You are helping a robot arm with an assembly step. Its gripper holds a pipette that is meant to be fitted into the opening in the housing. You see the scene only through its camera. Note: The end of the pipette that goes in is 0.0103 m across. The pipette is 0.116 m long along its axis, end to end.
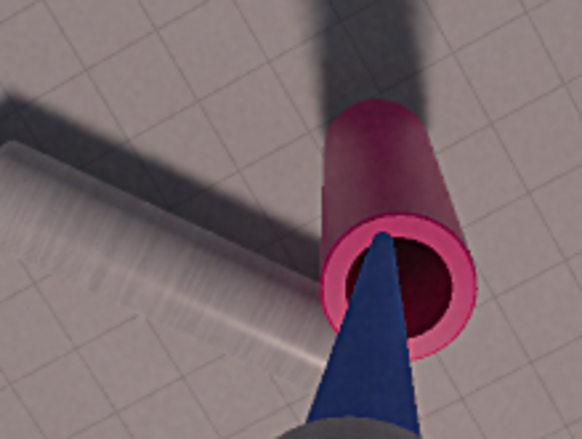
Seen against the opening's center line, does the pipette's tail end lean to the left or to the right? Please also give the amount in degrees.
5° left
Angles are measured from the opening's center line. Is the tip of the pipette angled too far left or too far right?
Too far right
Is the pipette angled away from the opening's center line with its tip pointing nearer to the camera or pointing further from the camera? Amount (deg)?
6° nearer
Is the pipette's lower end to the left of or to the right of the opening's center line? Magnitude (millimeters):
0.9 mm left
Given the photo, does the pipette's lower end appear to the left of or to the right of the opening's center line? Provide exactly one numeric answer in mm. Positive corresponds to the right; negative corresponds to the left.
-0.9
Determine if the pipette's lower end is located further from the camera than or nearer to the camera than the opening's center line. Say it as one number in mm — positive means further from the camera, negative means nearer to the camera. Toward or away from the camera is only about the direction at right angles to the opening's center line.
-7.5
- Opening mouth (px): (398, 288)
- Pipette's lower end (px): (382, 240)
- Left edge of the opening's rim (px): (345, 296)
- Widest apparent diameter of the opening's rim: 108 px
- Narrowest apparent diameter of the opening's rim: 102 px
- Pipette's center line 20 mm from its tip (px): (373, 329)
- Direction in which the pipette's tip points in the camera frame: [0.09, -0.34, 0.94]
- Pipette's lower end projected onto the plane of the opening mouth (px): (380, 222)
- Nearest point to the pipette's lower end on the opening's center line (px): (402, 310)
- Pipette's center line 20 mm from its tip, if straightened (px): (391, 305)
